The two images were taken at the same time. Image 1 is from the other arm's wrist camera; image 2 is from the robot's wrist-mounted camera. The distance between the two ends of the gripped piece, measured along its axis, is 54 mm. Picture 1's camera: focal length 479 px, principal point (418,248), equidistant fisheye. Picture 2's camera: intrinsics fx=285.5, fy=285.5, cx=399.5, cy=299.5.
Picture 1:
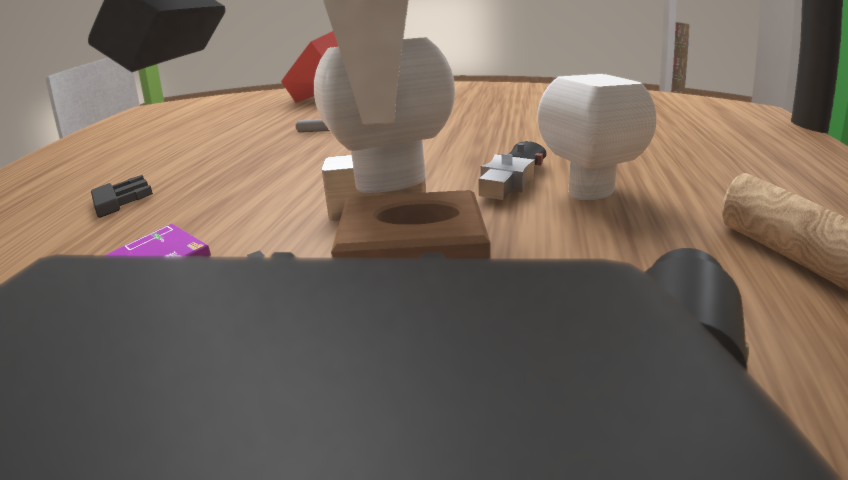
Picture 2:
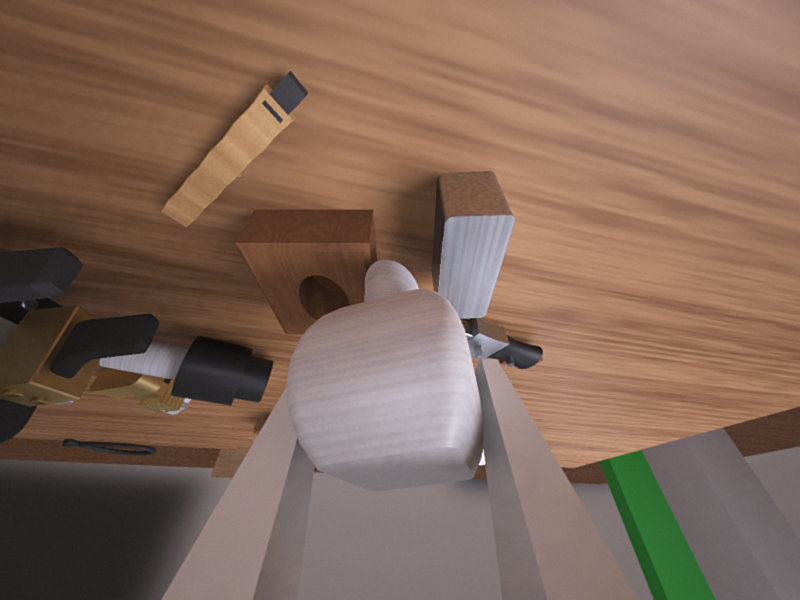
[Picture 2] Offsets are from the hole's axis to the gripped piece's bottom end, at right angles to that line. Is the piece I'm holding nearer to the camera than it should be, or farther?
It's nearer than it should be.
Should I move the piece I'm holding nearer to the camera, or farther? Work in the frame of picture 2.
I should move it farther.
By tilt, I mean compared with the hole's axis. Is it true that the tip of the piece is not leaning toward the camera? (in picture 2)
Yes
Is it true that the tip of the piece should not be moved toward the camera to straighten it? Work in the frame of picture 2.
No
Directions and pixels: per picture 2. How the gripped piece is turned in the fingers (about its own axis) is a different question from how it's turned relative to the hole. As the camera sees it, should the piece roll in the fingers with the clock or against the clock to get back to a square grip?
with the clock
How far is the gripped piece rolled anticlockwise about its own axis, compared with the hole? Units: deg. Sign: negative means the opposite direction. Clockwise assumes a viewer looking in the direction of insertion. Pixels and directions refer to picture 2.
+17
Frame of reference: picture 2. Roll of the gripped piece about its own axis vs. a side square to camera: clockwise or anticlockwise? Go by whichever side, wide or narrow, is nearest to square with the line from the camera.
Anticlockwise
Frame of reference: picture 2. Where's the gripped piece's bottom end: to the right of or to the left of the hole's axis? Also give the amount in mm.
22.5 mm right
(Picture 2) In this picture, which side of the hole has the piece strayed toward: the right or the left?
It has strayed toward the right.
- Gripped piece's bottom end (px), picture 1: (391,184)
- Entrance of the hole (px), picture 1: (417,211)
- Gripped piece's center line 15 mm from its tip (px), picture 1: (386,145)
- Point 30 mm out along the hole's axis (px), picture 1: (412,123)
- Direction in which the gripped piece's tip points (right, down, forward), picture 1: [0.09, 0.90, 0.43]
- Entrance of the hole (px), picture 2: (324,304)
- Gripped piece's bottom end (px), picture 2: (392,288)
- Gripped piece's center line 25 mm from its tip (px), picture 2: (397,353)
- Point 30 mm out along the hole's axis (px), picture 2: (306,384)
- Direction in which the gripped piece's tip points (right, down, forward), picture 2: [-0.06, -0.74, 0.67]
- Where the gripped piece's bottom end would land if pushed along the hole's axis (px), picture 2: (393,286)
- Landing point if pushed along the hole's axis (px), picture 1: (391,186)
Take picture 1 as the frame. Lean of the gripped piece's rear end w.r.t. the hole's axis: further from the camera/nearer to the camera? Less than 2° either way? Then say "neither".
Further
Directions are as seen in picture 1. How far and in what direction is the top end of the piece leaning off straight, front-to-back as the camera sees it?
4° away from the camera
